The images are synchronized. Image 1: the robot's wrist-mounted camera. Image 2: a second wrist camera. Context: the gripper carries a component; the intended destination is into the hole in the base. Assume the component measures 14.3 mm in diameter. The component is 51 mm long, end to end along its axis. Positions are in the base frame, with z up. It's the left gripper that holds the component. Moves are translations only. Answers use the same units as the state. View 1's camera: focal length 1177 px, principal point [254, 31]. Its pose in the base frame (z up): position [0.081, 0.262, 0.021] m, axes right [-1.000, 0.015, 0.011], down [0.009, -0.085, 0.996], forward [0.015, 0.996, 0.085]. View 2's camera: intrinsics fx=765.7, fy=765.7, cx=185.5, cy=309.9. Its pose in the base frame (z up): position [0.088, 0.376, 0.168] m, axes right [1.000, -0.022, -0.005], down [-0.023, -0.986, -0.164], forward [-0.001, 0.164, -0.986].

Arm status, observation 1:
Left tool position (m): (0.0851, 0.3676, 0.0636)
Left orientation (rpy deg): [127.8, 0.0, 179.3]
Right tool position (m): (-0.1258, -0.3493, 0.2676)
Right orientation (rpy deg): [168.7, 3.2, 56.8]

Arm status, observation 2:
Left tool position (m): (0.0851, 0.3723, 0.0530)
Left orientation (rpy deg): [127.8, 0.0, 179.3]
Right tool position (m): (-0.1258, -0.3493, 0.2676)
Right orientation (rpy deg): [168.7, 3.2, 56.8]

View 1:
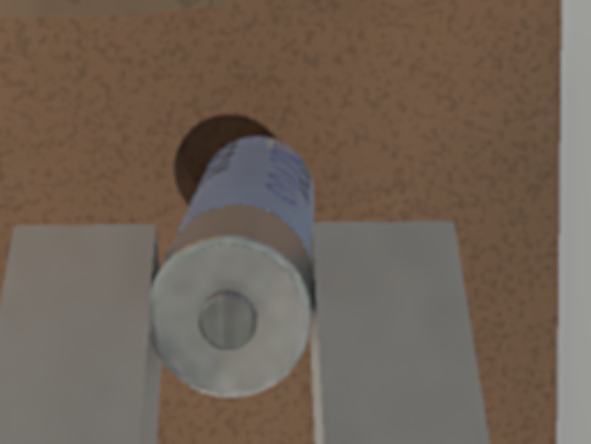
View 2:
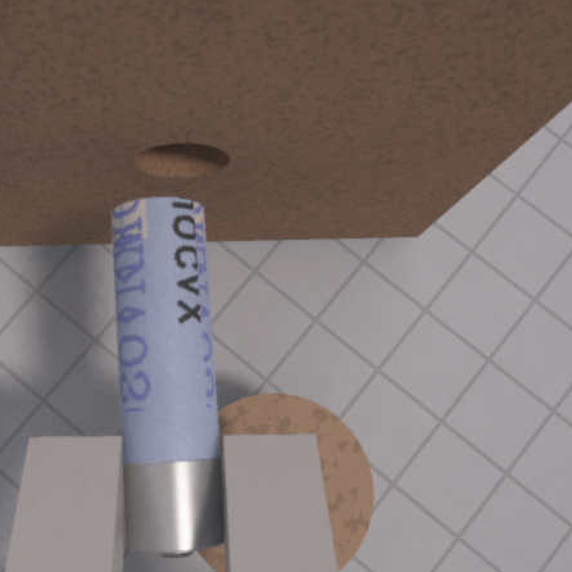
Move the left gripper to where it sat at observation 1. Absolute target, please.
(0.0851, 0.3676, 0.0636)
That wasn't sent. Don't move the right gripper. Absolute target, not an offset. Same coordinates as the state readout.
(-0.1258, -0.3493, 0.2676)
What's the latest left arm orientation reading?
[127.8, 0.0, 179.3]
